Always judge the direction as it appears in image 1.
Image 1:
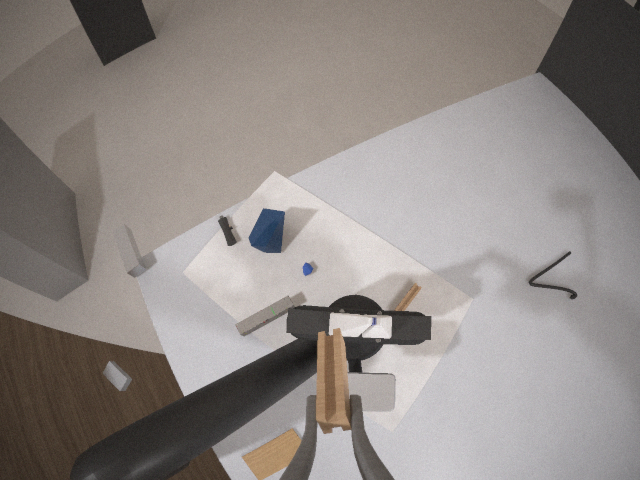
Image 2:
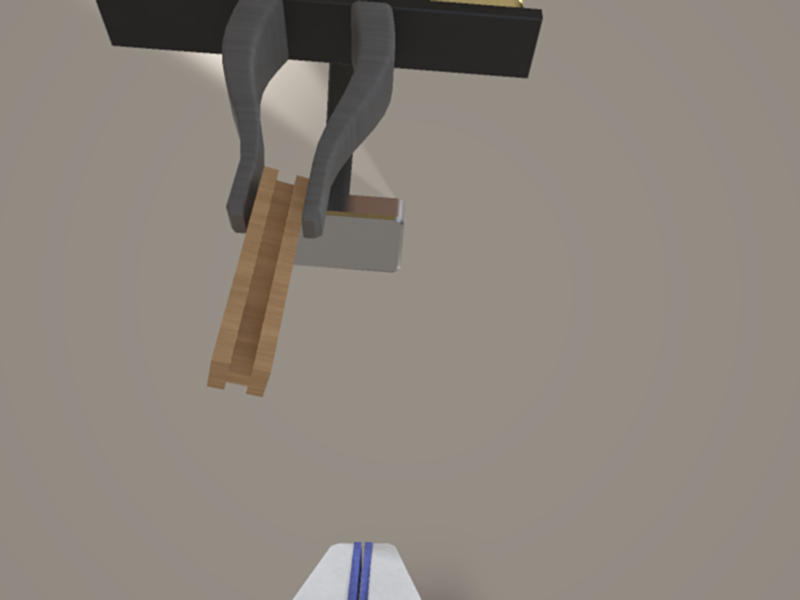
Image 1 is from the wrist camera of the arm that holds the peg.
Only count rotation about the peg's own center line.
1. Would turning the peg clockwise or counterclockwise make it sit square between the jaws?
Clockwise

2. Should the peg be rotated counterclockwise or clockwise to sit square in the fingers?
Clockwise

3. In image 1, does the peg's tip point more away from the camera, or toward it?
Away
